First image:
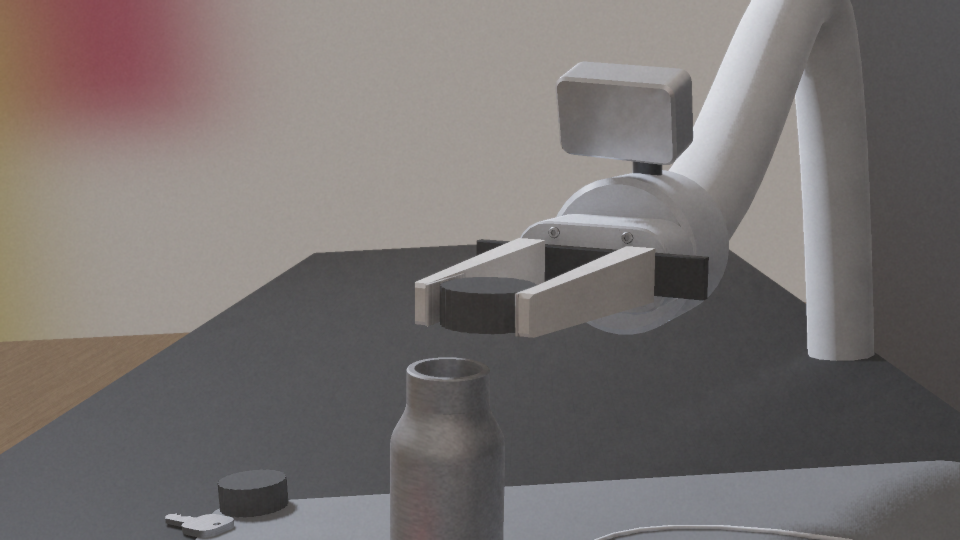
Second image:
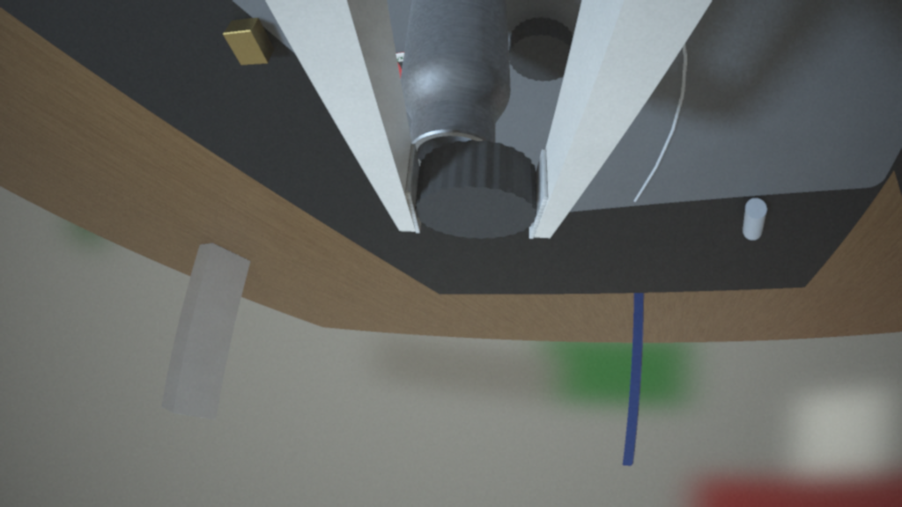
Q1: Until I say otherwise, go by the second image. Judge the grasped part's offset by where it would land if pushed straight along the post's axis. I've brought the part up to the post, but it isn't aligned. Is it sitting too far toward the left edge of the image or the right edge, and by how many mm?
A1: The right edge, 8.4 mm

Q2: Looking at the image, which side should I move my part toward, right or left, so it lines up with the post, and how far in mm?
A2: Left, 8.4 mm

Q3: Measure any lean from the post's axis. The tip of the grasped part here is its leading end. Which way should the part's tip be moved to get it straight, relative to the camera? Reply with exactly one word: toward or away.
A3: toward

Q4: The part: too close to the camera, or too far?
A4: Too close
